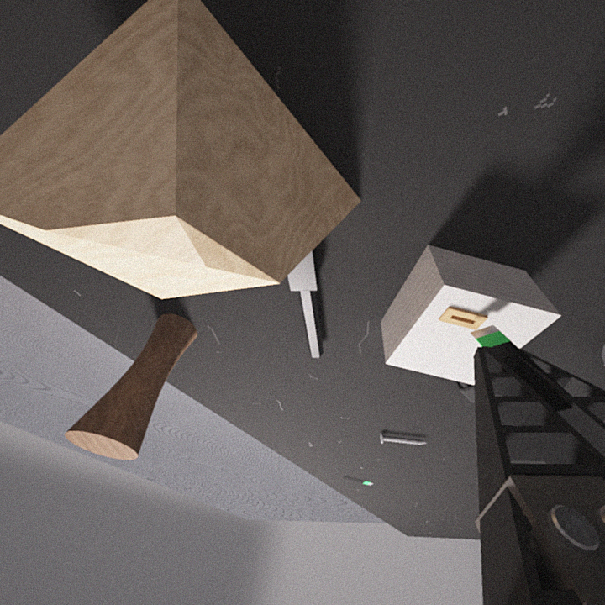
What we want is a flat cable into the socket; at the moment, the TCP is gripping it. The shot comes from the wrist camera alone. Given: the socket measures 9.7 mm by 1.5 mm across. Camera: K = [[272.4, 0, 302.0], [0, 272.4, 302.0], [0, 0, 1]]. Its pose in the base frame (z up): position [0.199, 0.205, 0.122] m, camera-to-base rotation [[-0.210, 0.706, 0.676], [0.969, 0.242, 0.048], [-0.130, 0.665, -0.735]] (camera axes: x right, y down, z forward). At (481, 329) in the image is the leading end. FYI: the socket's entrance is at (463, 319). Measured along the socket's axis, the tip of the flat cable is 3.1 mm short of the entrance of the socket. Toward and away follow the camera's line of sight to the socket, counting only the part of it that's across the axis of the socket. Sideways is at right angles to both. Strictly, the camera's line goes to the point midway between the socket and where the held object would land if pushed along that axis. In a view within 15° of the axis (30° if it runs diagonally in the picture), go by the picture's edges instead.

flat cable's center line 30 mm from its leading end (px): (541, 388)
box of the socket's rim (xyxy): [450, 315, 476, 324]
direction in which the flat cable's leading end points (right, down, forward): [0.01, -0.48, 0.88]
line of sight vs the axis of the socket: 49°
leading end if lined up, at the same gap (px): (466, 325)
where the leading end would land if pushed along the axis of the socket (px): (478, 323)
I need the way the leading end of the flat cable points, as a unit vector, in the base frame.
[0.25, -0.07, -0.96]
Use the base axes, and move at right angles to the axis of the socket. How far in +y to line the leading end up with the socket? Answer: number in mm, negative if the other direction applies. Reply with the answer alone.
-6
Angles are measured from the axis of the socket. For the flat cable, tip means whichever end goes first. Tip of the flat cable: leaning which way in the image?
Left
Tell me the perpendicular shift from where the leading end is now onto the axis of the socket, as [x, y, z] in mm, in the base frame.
[0.2, -6.1, 0.0]
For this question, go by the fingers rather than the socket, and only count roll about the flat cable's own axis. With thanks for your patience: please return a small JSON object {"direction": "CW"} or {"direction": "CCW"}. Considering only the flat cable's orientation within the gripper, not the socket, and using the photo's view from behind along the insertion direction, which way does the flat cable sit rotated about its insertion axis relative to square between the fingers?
{"direction": "CCW"}
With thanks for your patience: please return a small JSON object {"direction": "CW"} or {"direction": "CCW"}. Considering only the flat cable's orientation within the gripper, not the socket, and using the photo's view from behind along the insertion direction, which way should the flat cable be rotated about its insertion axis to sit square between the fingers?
{"direction": "CW"}
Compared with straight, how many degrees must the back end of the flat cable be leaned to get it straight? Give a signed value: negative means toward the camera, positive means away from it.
+7°
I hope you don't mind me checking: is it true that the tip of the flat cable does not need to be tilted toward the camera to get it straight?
No
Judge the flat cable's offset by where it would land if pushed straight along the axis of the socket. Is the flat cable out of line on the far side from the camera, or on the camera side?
On the far side from the camera, 4 mm.
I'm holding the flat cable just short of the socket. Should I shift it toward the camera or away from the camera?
I should shift it toward the camera.
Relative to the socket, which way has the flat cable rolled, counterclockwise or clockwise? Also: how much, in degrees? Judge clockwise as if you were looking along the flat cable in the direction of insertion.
counterclockwise, 37°
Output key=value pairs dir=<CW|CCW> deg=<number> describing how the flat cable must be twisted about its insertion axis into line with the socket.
dir=CW deg=37
